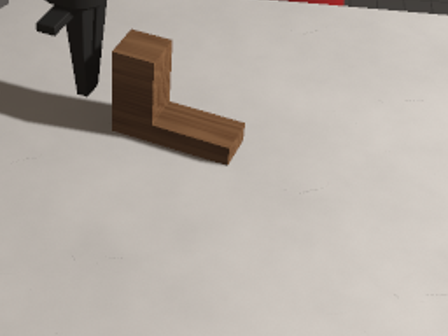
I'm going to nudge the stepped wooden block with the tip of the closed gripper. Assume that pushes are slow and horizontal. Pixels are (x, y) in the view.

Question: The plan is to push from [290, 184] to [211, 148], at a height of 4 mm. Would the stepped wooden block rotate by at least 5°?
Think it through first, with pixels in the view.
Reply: In the view, it goes mostly left.
The center of mass is at [158, 100]. Projected to the push's height, it's at [157, 124].
The push's line passes through the center of mass.
Pushing left, through the center of mass, slides it with almost no turn.
Answer: No.
